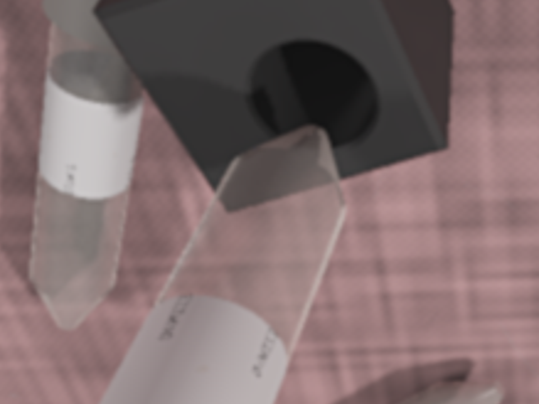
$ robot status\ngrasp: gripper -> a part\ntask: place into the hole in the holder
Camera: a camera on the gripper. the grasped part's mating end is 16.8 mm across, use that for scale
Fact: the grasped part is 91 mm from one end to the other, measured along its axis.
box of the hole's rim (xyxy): [250, 43, 375, 151]
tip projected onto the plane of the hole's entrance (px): [317, 121]
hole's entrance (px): [313, 99]
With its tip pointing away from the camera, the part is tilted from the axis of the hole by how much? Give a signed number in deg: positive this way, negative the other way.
-3
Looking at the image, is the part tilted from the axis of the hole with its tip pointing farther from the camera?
no
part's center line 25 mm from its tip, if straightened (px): [291, 243]
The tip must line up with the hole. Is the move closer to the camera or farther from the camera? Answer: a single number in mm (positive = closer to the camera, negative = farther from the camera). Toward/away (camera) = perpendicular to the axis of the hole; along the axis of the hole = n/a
+3.5
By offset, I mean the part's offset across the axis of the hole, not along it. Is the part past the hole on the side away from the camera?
Yes
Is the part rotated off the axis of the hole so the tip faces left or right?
right
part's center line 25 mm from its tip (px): [264, 242]
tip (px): [313, 137]
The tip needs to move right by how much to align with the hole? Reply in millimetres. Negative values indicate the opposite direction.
-1.2
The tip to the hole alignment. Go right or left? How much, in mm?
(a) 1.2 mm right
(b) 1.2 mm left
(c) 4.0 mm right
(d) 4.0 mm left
b
